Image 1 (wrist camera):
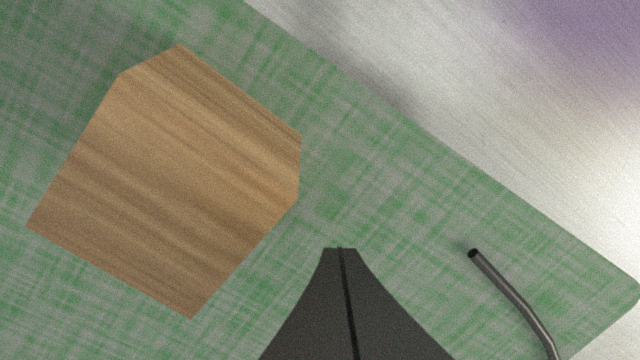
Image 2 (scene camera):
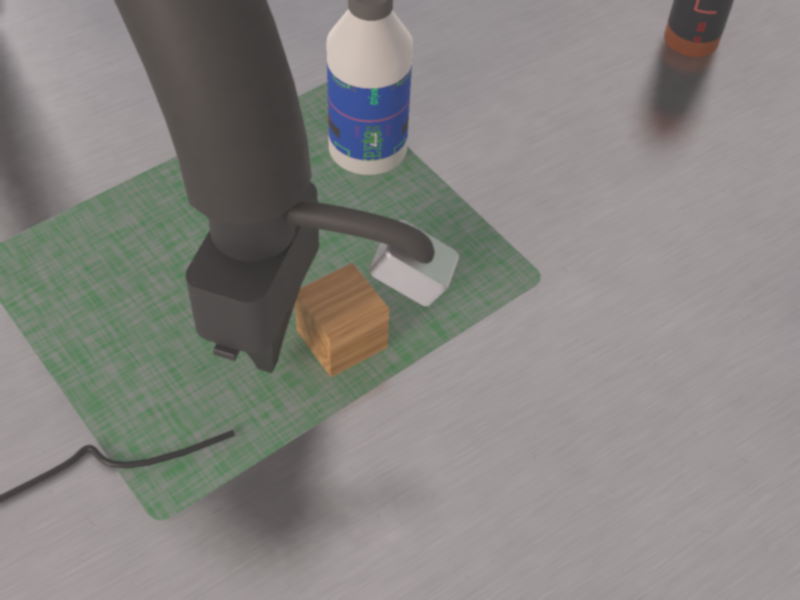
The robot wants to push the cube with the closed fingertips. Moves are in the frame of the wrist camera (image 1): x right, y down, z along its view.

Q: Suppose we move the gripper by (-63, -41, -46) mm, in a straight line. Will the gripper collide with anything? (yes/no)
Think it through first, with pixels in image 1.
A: Path of the gripper's tip: (338, 258) to (64, 111)
Height above the table: 12 mm to 35 mm
After 21 mm, a finger hits the cube at (241, 259).
Answer: yes

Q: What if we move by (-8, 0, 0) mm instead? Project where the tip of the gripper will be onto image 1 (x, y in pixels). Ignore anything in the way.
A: (315, 258)
